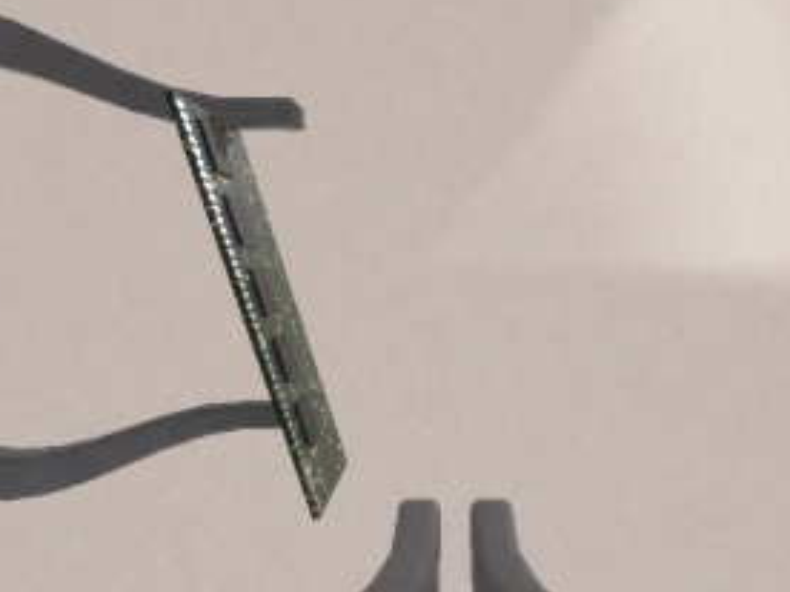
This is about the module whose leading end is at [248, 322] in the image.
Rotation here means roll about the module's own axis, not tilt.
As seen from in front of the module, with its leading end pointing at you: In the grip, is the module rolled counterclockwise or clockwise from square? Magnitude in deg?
15.7° counterclockwise
